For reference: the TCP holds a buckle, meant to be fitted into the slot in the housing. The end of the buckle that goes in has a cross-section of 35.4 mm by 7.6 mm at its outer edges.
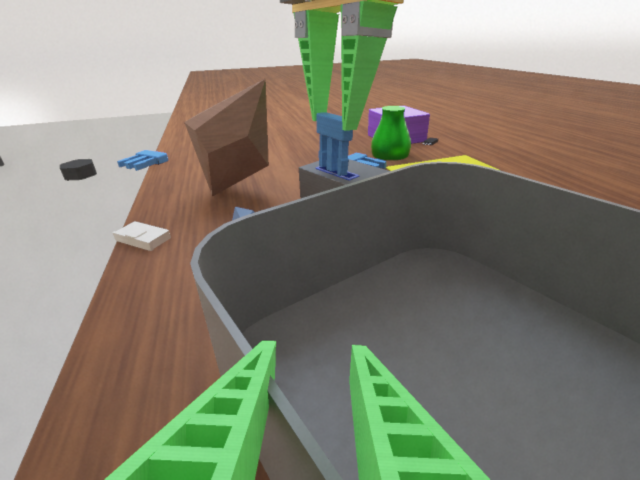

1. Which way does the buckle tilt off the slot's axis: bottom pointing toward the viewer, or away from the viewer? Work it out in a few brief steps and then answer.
If it were straight, the buckle would be seen about 70° from end-on
It's seen about 73° from end-on
Its rear end leans 73 - 70 = 3° away from the viewer, so its bottom points toward the viewer
=> toward

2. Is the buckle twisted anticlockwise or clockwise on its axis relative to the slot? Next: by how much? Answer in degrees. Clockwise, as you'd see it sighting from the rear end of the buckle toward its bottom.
11 degrees clockwise
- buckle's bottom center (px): [332, 170]
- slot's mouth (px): [336, 171]
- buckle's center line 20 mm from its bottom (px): [333, 145]
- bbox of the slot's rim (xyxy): [318, 165, 356, 178]
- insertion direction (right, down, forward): [0.03, 0.86, 0.51]
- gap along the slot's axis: 2.1 mm
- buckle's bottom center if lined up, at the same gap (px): [336, 168]
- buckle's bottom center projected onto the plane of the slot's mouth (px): [332, 172]
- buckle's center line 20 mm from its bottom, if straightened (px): [332, 146]
